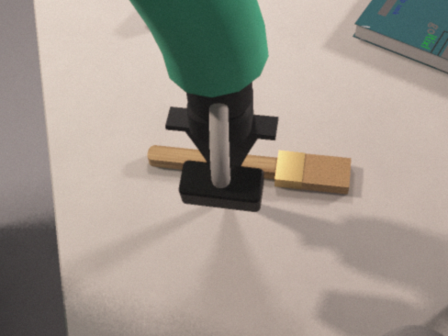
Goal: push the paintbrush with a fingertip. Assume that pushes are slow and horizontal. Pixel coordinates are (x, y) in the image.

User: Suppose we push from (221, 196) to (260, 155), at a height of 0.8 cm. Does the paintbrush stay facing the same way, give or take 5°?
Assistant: No.
